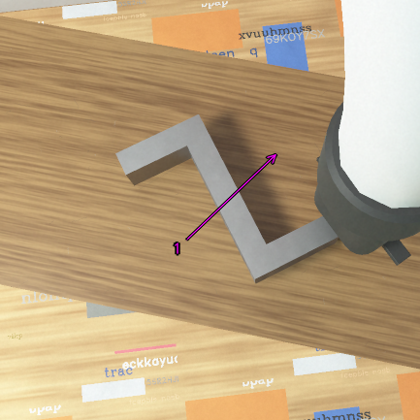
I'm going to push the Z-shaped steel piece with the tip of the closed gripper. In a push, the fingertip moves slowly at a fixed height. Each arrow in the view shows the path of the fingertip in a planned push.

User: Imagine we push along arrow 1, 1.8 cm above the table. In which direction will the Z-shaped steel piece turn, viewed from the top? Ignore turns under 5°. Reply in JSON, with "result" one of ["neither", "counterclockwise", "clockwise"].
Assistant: {"result": "counterclockwise"}
